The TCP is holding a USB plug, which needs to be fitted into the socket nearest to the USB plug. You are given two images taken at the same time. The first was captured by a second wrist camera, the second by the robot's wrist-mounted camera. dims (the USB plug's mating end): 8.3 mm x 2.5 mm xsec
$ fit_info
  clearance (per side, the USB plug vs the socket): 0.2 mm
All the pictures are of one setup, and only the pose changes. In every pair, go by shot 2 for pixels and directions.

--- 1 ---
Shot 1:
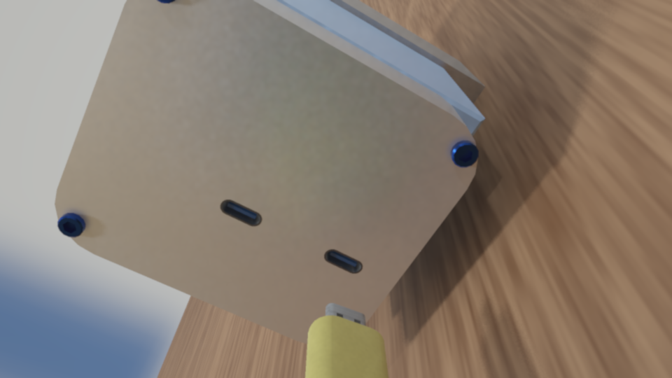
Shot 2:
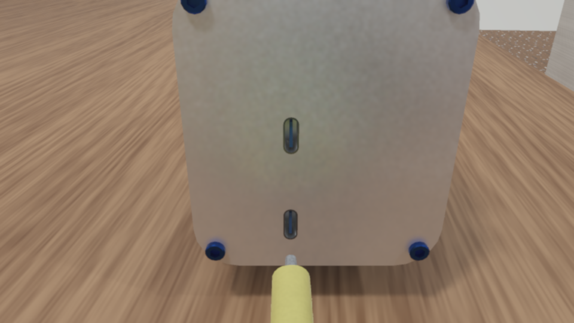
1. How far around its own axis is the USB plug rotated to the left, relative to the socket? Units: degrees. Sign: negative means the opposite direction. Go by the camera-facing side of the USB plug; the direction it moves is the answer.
5
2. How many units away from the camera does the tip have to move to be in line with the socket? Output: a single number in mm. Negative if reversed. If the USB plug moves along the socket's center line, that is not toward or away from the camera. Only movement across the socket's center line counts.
-0.1
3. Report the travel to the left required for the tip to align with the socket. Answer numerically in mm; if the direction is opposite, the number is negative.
0.1
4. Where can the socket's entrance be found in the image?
(290, 224)
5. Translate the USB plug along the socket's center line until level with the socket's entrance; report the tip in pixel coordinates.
(290, 224)

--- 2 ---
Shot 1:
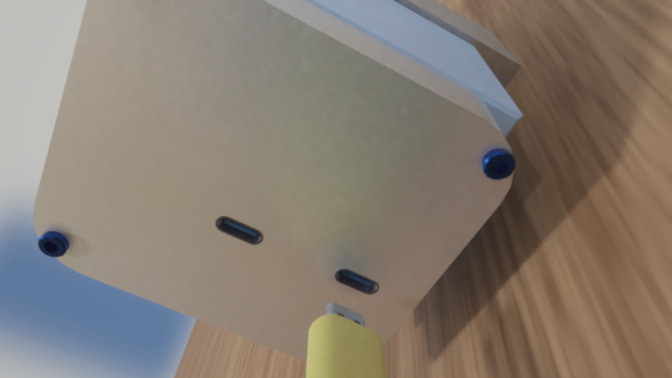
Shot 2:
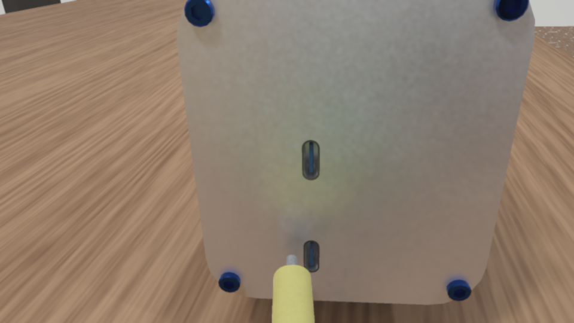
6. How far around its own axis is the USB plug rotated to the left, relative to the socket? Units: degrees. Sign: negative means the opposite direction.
-2
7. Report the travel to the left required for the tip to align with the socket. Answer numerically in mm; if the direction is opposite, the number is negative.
-4.4
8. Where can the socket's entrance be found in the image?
(311, 256)
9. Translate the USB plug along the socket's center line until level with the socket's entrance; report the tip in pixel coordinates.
(293, 255)

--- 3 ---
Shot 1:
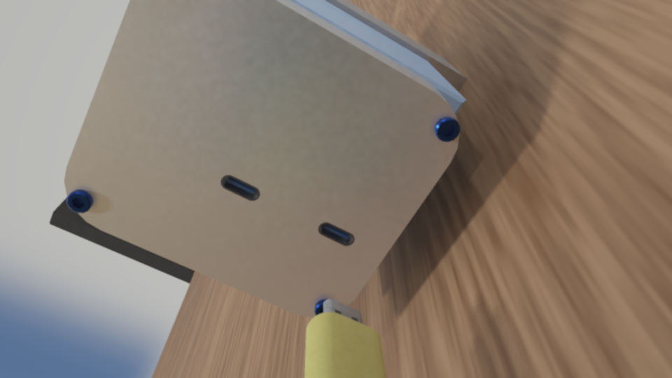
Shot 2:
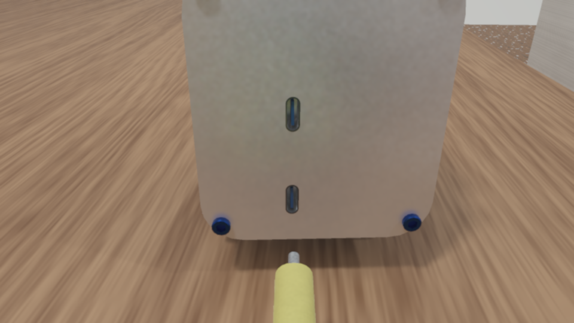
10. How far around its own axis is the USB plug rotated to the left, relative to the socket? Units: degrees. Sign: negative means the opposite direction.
0
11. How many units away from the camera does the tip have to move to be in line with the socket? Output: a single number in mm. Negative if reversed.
-0.9
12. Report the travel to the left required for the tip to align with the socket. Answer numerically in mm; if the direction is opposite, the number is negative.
-1.1
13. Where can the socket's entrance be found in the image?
(292, 199)
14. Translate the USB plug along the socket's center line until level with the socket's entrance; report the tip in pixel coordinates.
(288, 202)

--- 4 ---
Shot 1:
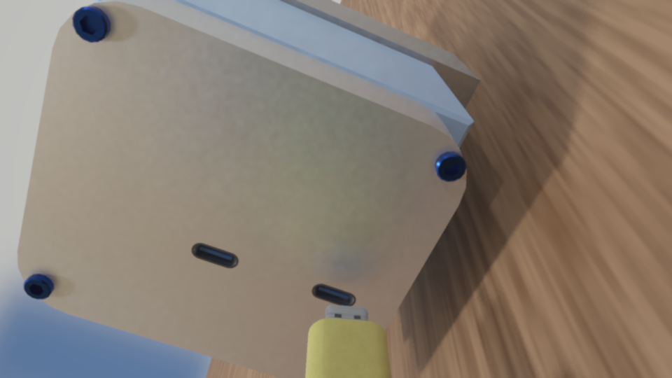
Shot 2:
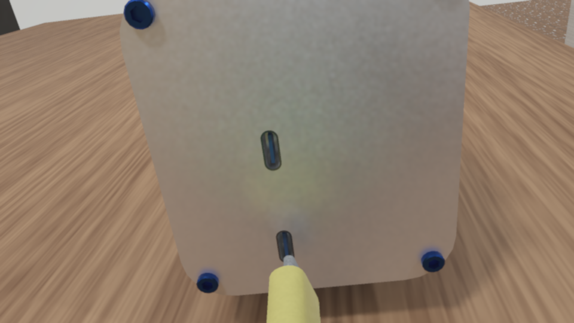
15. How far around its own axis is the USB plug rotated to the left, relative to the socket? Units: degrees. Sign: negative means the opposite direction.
16
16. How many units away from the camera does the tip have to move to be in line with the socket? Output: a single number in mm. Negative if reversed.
-1.8
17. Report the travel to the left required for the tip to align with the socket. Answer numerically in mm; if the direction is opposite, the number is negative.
2.0
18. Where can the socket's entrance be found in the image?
(285, 246)
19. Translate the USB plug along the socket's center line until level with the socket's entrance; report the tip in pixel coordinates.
(293, 252)

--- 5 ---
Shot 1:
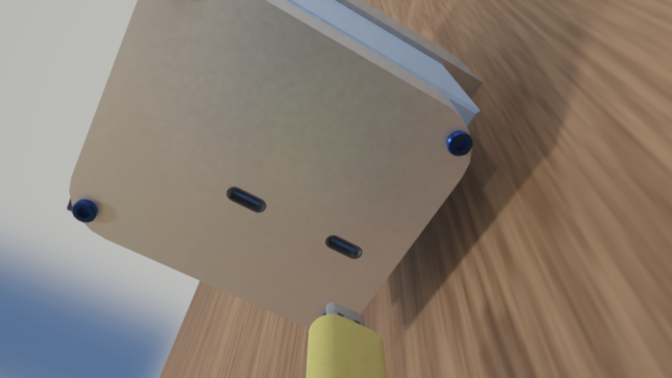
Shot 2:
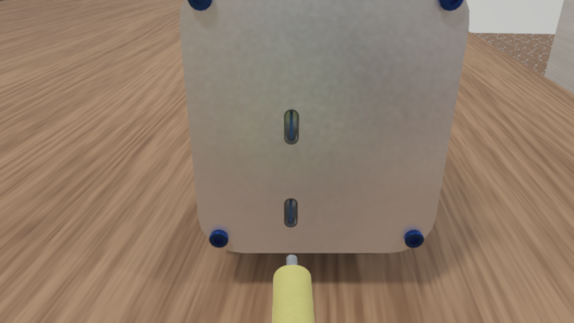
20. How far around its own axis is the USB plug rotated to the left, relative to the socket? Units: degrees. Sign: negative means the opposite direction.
0
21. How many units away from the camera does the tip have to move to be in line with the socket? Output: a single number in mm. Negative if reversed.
-0.1
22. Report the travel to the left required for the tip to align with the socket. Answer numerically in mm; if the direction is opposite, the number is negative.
-0.1
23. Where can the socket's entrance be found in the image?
(290, 213)
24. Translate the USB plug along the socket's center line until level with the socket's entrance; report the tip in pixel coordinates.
(290, 213)
